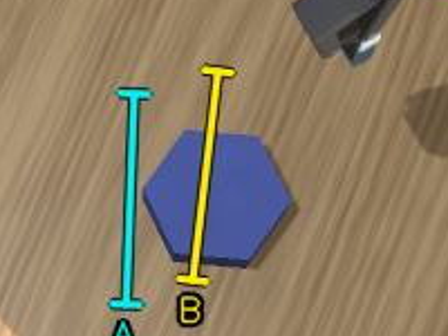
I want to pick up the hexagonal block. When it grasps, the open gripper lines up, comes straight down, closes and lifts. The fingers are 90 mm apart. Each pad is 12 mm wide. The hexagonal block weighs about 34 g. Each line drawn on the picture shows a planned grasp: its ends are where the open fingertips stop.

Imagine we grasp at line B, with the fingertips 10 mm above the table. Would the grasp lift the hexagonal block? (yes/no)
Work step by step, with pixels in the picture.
Open fingertips: (192, 280) and (217, 71)
Way in: clear.
The fingers overlap it by 5 mm from their tips.
Width at the pads: 52 mm
Once gripped, the pads press on it head-on.
Weight: about 34 g
Center of mass: (215, 199), 5 mm horizontally from the middle of where it's gripped
The pads can hold that.
Answer: yes
